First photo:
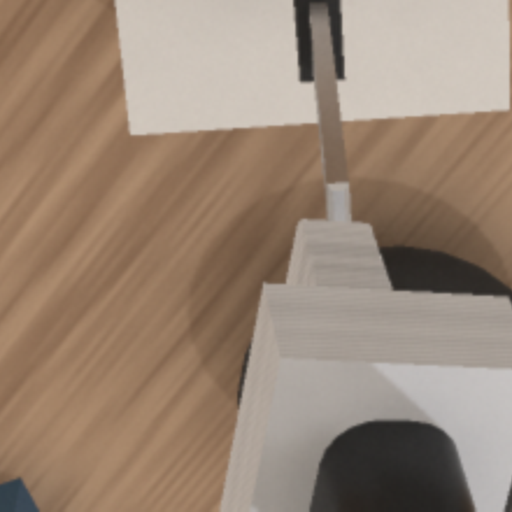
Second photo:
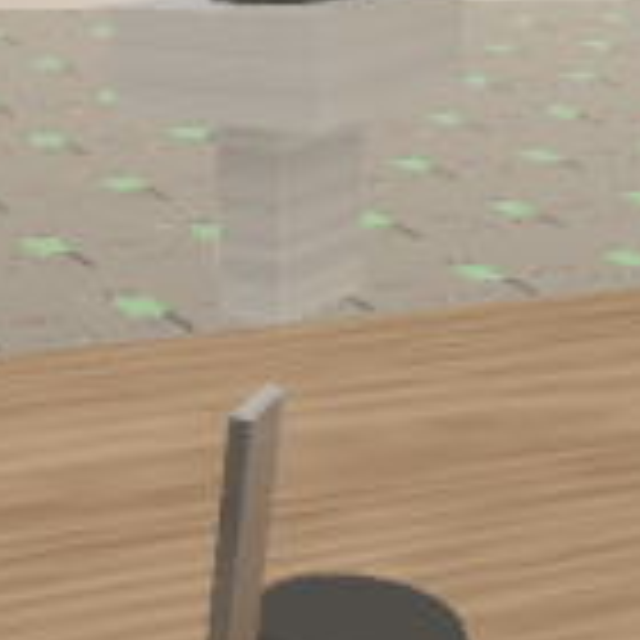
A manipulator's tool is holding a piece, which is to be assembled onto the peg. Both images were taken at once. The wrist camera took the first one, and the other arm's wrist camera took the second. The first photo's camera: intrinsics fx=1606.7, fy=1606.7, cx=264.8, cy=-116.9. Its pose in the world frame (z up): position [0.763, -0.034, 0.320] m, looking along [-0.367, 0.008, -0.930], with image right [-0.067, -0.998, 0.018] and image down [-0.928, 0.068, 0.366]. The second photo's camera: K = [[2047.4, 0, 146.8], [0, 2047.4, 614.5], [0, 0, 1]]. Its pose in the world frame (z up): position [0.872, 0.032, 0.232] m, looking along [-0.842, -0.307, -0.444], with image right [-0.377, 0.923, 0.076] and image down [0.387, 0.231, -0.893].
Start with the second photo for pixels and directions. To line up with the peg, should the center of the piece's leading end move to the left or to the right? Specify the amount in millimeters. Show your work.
Leading end at (291, 305), peg at (257, 397)
Gap along the axis ≈ 12.5 mm
Pushed straight on, it lands at (280, 404)
Its miss has a component of 23.0 px to the right
Scale that way ≈ 8.21 px/mm
Offset = 23.0 / 8.21 = 2.8 mm
Answer: Left, 2.8 mm

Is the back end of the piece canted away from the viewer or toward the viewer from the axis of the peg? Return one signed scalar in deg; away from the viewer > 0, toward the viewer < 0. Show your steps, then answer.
If it were straight, the piece would be seen about 73° from end-on
It's seen about 75° from end-on
Its back end leans 75 - 73 = 2° away from the viewer, so its leading end points toward the viewer
Answer: 2

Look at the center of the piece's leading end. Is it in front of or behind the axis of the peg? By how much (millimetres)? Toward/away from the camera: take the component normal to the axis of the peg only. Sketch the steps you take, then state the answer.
The second photo: leading end at (291, 305), peg at (257, 397)
The first photo: leading end at (321, 285), peg at (340, 228)
Let g be the gap along the axis, d the offset away from the second photo's camera, and s the offset to the right in the second photo
s ≈ 2.8 mm
In the second photo it looks 11.3 mm out along the axis: 0.94 g + 0.34 d = 11.3
In the first photo it looks 6.4 mm out along the axis: 0.56 g + 0.8 d + 0.21 s = 6.4
Solving: g = 12.6 mm, d = -1.5 mm
Answer: In front, 1.5 mm

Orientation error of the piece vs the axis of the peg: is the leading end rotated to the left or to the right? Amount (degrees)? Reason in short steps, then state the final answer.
Leading end at (291, 305)
30 mm back along its center line: (290, 45)
If it were straight, that would be at (319, 48)
The difference has a component of 28.8 px to the left
At about 8.88 px/mm, that's 28.8 / 8.88 = 3.2 mm
Its back end leans asin(3.2 / 30) = 6° that way, so its leading end points to the right
Answer: Right, 6 degrees

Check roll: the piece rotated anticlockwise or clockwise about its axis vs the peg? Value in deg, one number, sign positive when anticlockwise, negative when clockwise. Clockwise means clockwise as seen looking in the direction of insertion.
-13

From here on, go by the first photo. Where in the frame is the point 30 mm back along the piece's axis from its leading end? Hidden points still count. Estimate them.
(370, 460)

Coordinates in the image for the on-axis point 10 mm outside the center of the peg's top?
(345, 274)

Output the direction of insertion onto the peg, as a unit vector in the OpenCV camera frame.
[-0.02, -0.37, 0.93]

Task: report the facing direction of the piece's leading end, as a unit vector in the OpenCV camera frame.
[-0.14, -0.37, 0.92]

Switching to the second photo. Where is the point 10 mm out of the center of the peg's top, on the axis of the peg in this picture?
(265, 319)

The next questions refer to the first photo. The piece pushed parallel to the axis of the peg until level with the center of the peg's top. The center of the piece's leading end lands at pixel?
(316, 226)

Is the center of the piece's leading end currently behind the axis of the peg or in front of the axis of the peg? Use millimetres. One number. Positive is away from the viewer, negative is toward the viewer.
-0.6
